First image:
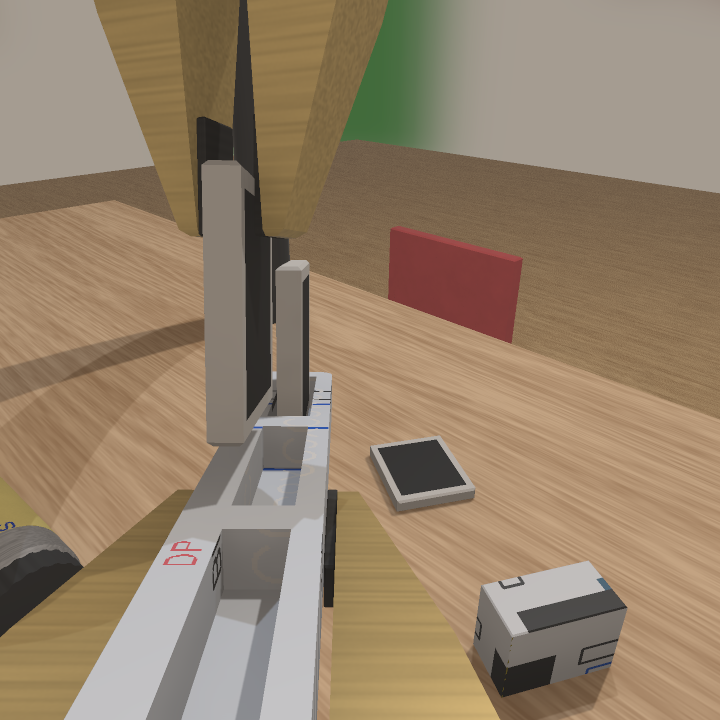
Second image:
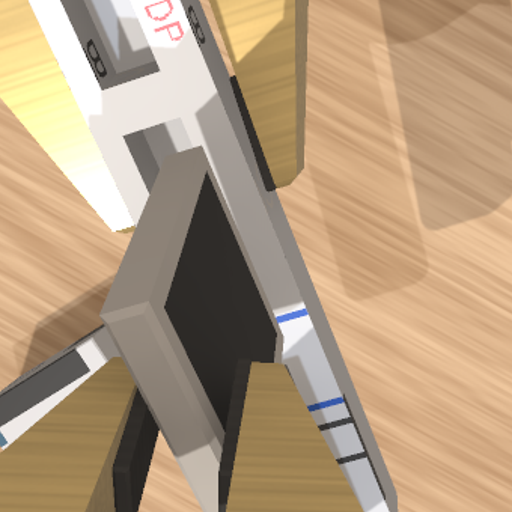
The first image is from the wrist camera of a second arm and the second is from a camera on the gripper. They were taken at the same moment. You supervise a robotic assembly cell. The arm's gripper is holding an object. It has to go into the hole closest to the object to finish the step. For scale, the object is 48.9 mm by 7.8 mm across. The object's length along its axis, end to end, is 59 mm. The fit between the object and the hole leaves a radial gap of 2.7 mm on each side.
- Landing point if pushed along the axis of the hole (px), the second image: x=234, y=228
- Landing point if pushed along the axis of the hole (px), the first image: x=245, y=457

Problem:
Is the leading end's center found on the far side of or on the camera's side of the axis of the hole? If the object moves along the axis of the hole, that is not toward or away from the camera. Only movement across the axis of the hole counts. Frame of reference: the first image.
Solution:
Far side

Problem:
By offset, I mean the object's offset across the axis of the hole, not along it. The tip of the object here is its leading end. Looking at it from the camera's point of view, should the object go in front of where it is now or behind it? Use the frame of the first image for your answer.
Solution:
front
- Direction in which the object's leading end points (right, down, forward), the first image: [-0.02, 0.99, 0.14]
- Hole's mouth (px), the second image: x=200, y=236

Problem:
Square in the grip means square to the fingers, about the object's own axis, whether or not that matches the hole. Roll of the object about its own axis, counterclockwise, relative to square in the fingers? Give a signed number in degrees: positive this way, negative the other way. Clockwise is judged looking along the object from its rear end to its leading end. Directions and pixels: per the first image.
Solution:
21.1

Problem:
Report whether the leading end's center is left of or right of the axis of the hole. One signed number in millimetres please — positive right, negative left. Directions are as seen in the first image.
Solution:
-7.7

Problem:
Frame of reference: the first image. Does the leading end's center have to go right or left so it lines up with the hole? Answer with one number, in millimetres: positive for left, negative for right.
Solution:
-7.7
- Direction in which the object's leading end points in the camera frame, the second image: [-0.02, -0.45, 0.89]
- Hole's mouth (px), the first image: x=276, y=459
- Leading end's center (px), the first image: x=244, y=420
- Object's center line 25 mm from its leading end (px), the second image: x=213, y=314
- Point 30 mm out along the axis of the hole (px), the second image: x=175, y=303
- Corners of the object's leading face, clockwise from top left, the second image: x=173, y=157, x=199, y=149, x=277, y=331, x=254, y=338
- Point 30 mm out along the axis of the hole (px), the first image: x=275, y=342
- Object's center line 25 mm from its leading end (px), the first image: x=243, y=320
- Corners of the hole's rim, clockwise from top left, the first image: x=263, y=426, x=308, y=426, x=295, y=505, x=231, y=505
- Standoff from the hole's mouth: 9.9 mm
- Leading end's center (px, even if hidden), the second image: x=228, y=248

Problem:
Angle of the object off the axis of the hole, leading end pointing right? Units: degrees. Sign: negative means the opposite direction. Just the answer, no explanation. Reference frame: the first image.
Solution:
-0.5

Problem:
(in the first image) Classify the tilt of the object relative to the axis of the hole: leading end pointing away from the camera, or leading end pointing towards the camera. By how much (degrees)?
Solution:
3.4 degrees towards

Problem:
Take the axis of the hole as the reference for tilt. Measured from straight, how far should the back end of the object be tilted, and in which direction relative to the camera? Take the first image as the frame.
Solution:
3.4°, toward the camera
